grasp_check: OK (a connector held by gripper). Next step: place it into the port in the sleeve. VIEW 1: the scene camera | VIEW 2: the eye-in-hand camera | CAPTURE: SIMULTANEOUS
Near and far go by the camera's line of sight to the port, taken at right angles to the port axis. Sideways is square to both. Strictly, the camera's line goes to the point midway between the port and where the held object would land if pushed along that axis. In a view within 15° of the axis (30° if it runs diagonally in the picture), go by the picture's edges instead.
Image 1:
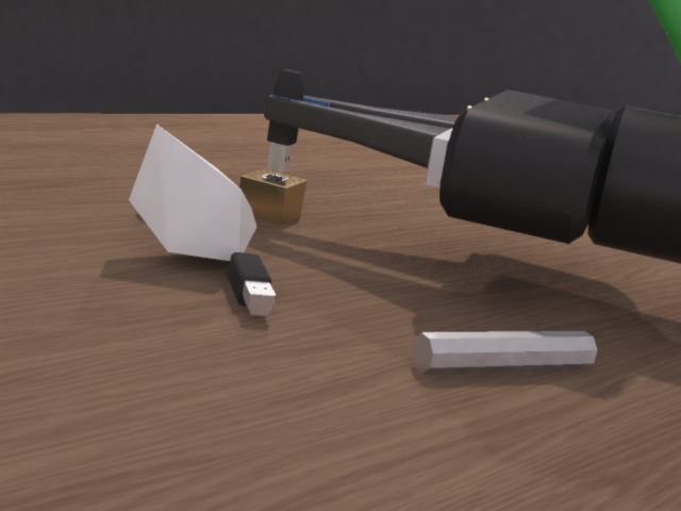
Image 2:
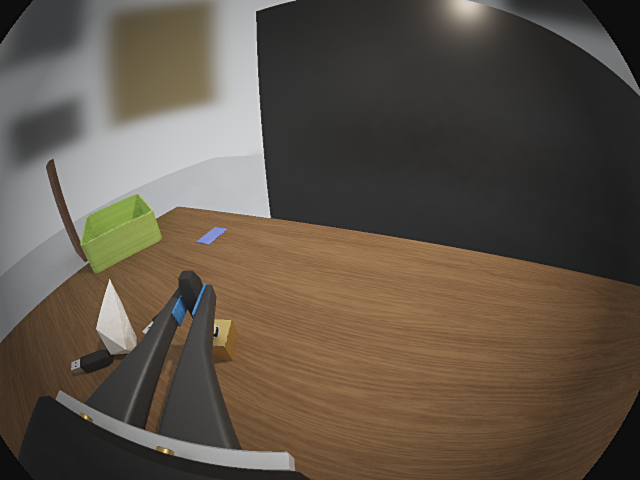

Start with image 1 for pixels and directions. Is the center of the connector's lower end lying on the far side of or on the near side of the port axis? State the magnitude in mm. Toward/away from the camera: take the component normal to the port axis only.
Near side, 0.4 mm

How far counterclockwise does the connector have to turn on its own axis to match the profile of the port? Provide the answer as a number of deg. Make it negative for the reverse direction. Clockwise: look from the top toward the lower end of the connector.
-3

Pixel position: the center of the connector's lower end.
[277, 170]

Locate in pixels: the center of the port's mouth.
[274, 177]

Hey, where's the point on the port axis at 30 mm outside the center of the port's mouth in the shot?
[285, 107]

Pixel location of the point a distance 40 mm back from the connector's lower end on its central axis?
[291, 75]

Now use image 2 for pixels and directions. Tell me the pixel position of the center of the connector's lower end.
[210, 329]

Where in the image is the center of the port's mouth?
[212, 331]

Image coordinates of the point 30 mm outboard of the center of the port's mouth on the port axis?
[195, 297]

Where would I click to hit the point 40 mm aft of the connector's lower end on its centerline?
[186, 277]

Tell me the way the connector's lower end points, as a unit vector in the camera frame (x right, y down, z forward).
[0.03, 0.87, 0.50]

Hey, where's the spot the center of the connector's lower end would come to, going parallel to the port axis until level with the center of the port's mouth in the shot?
[211, 332]

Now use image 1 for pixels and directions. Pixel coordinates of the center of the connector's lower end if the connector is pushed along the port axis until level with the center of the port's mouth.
[276, 178]
